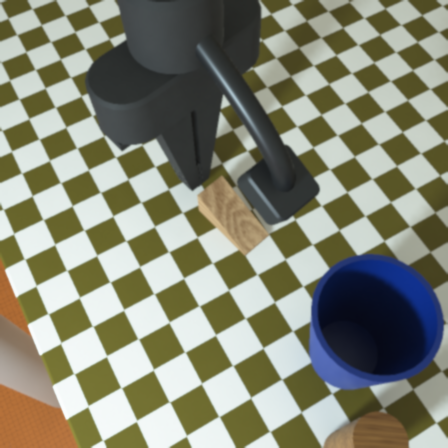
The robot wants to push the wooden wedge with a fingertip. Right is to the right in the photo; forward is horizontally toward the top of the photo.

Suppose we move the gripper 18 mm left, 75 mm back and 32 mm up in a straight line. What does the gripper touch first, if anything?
The wooden wedge
